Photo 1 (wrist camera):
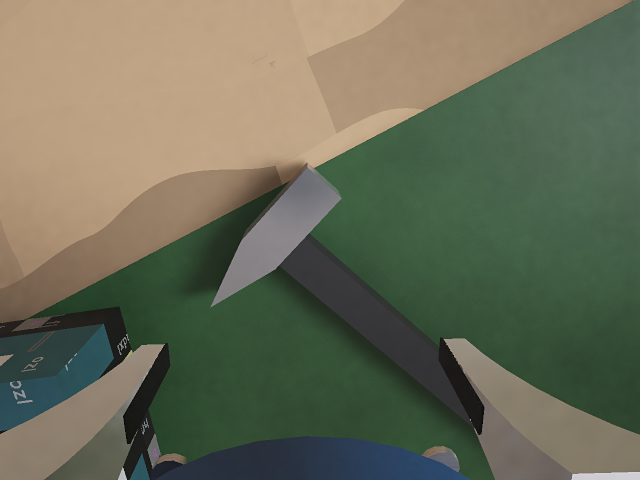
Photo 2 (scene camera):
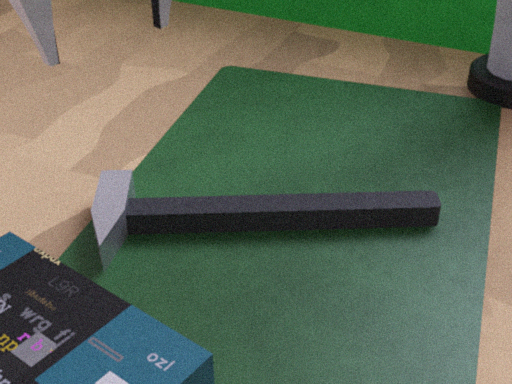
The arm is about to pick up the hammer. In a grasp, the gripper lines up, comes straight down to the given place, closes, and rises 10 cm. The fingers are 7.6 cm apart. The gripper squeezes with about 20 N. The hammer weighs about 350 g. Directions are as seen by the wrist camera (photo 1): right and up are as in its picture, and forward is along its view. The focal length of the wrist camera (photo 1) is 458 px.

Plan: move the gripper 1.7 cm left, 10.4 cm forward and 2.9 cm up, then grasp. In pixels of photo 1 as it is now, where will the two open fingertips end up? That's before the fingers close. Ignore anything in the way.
[203, 245] and [353, 243]

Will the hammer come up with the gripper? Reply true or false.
false

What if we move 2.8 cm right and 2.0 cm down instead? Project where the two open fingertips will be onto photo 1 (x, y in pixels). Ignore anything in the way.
[271, 427] and [538, 420]

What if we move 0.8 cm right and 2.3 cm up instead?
[199, 273] and [468, 269]

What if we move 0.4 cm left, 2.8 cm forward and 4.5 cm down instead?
[183, 466] and [405, 459]

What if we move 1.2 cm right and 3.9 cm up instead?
[211, 215] and [480, 212]

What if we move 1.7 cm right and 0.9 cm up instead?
[231, 323] and [499, 318]

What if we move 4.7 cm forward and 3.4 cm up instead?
[209, 233] and [407, 231]
